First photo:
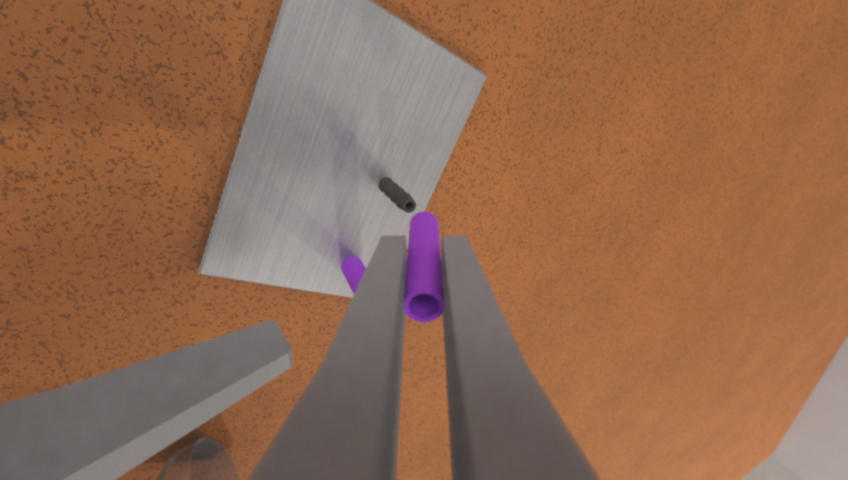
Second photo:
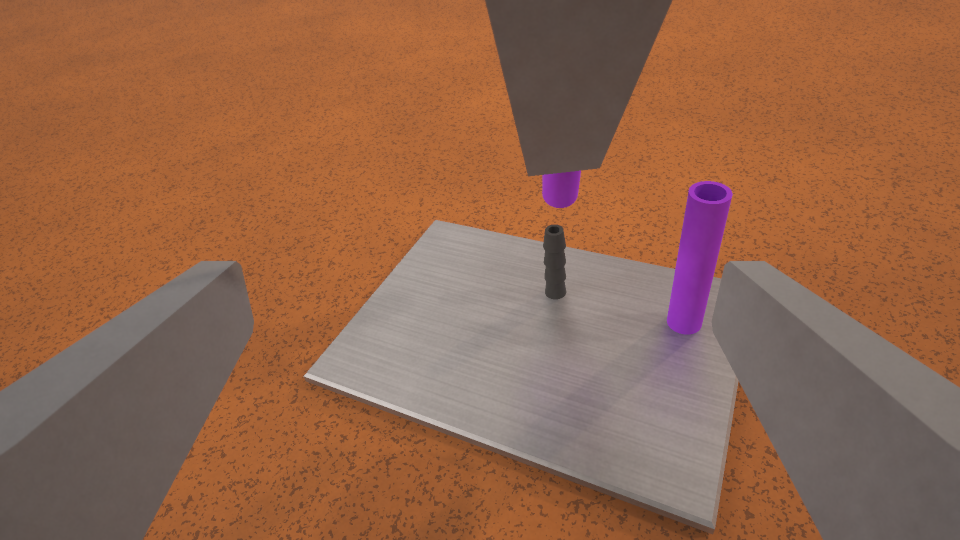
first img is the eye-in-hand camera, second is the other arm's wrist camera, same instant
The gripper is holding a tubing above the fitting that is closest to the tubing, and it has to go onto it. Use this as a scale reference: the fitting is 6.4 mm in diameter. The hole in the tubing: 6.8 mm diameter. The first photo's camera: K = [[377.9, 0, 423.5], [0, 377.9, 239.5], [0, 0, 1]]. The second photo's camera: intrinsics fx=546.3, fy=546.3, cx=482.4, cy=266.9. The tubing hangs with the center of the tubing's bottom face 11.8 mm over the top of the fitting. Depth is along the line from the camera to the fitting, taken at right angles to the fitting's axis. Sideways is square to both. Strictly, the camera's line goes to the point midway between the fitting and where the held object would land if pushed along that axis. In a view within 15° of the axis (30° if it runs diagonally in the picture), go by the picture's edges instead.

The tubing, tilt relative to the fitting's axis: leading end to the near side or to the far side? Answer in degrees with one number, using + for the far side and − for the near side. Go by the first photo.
18
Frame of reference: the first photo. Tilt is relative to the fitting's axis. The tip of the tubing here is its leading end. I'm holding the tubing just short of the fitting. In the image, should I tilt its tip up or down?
Down
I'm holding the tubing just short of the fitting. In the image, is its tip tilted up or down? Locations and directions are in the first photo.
Up
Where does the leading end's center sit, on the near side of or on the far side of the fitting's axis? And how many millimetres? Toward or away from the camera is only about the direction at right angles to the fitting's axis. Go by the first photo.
Far side, 1 mm
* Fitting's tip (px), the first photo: (409, 206)
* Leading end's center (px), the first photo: (423, 224)
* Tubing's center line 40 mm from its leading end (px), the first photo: (423, 298)
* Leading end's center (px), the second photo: (560, 193)
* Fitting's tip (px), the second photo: (554, 229)
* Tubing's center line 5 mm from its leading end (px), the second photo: (560, 182)
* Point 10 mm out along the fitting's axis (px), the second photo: (553, 199)
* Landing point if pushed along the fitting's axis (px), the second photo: (560, 229)
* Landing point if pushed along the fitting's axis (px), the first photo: (409, 210)
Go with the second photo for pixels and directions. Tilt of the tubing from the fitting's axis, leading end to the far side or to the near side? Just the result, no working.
Far side
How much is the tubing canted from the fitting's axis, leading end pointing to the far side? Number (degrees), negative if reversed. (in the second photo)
25
